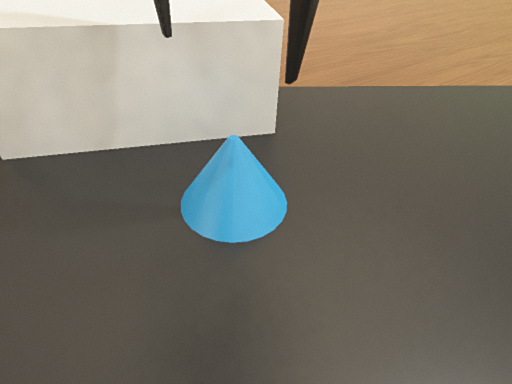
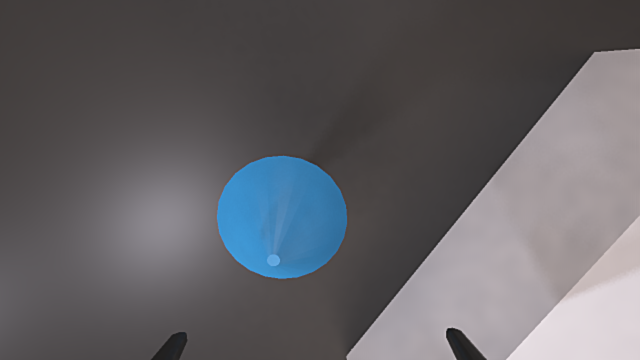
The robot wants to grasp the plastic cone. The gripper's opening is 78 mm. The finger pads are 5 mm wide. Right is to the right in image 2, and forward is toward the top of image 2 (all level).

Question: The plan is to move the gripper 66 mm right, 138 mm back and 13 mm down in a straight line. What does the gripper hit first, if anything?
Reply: The plastic block
